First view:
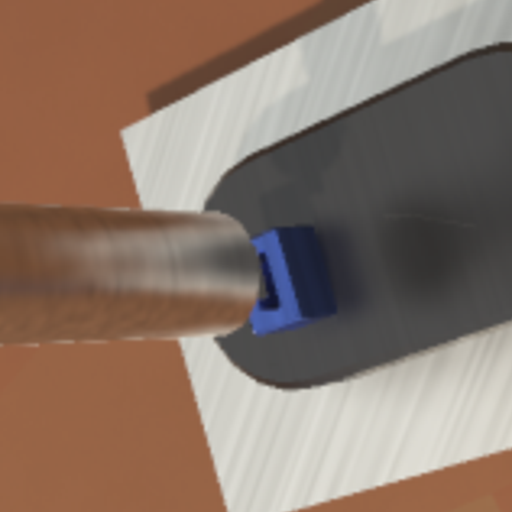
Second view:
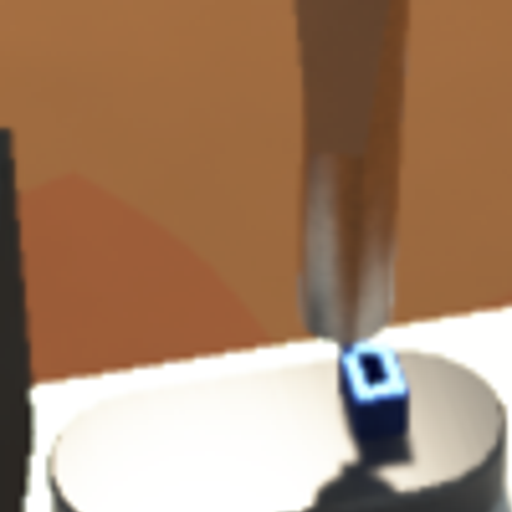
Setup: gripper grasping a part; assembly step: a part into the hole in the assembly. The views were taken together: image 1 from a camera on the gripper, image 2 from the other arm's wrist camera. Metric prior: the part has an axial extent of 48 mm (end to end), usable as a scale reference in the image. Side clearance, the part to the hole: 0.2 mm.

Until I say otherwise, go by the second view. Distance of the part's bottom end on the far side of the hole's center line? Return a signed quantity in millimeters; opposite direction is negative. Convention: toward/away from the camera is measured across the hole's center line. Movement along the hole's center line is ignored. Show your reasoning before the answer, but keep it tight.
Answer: The second view: tip at (343, 341), hole at (373, 368)
The first view: tip at (254, 274), hole at (261, 282)
Let g be the gap along the axis, d the offset away from the second view's camera, and s the offset to the right in the second view
s ≈ -2.9 mm
In the second view it looks 2.6 mm out along the axis: 0.73 g + 0.68 d = 2.6
In the first view it looks -0.7 mm across the axis (down is positive): 1.0 d - 0.04 s = -0.7
Solving: g = 4.3 mm, d = -0.8 mm
Answer: -0.8
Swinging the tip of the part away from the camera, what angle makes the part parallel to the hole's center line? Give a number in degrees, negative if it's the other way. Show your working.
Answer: If it were straight, the part would be seen about 47° from end-on
It's seen about 43° from end-on
Its tail end leans 47 - 43 = 4° toward the camera, so its tip points away from the camera
Answer: -4
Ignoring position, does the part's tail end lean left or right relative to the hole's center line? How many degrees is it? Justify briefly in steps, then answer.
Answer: Tip at (343, 341)
20 mm back along its center line: (349, 193)
If it were straight, that would be at (343, 182)
The difference has a component of 6.4 px right
At about 10.86 px/mm, that's 6.4 / 10.86 = 0.6 mm
Its tail end leans asin(0.6 / 20) = 2° that way, so its tip points left
Answer: Right, 2°
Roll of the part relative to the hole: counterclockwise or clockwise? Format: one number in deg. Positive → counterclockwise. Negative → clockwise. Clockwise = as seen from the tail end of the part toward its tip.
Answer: -1
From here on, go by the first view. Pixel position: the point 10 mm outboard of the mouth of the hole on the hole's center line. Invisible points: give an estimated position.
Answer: (182, 292)
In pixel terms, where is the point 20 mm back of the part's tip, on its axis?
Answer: (67, 274)
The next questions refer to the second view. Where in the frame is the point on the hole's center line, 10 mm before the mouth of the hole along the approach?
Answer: (374, 292)
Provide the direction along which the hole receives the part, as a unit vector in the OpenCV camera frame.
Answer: [0.01, 0.74, 0.67]
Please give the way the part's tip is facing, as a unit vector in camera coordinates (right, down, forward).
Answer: [-0.02, 0.69, 0.72]
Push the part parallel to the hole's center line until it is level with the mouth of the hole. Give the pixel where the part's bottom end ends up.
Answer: (343, 374)
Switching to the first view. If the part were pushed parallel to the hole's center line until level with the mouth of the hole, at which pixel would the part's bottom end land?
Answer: (287, 270)
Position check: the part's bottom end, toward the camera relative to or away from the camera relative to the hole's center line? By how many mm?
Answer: Toward, 3.0 mm
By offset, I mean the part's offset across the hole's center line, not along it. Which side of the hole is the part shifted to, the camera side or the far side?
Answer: The camera side, 3.0 mm.
